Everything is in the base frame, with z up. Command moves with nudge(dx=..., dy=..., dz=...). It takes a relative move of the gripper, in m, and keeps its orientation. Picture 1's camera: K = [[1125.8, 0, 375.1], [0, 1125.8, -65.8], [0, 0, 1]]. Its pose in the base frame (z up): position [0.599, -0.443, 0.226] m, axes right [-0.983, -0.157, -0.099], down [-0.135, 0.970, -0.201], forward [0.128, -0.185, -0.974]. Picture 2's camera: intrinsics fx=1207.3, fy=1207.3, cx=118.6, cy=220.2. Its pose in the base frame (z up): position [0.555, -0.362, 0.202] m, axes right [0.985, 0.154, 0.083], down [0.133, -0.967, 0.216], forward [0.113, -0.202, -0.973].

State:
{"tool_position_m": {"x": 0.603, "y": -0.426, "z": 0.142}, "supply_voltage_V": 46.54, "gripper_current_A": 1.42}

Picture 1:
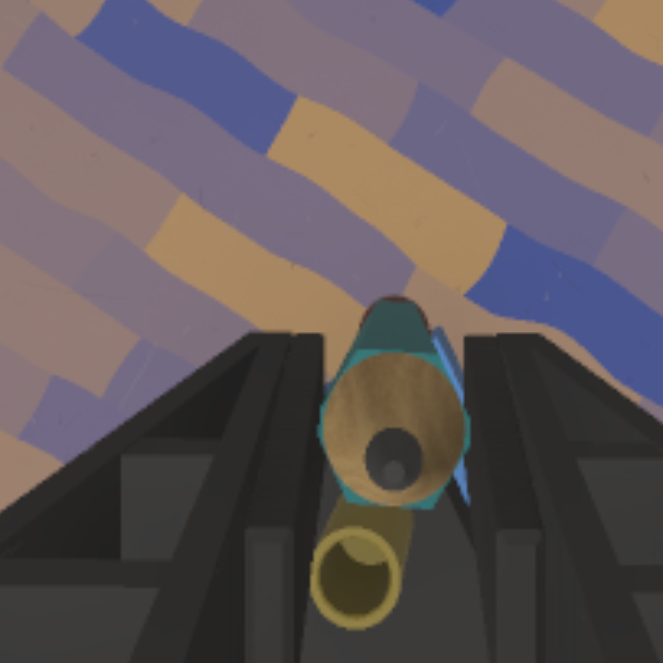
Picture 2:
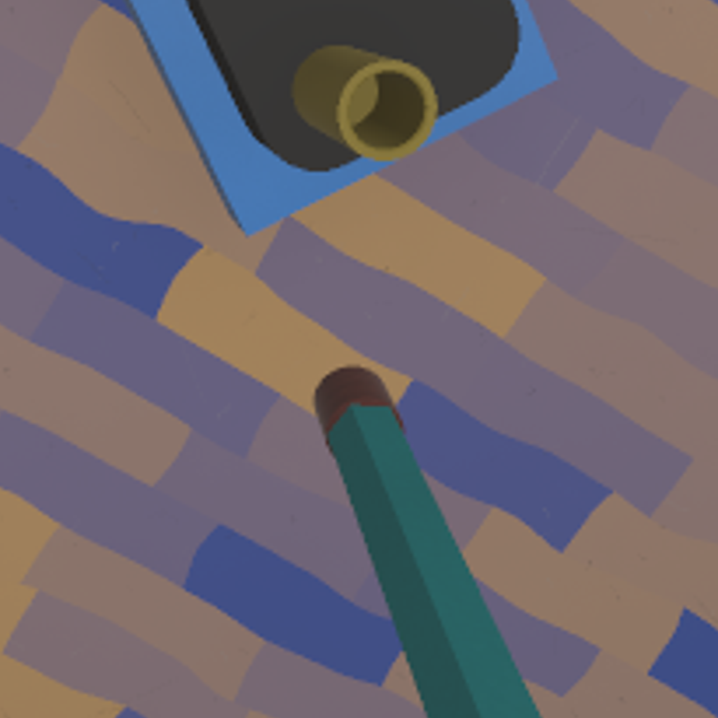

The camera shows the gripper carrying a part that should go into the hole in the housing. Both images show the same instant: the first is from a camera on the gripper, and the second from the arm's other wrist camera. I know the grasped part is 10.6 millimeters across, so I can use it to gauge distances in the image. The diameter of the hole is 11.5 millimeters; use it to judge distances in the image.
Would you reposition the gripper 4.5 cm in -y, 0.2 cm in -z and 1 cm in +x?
nudge(dx=0.010, dy=-0.045, dz=-0.002)

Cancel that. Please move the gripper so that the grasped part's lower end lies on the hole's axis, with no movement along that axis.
nudge(dx=0.001, dy=0.040, dz=0.000)
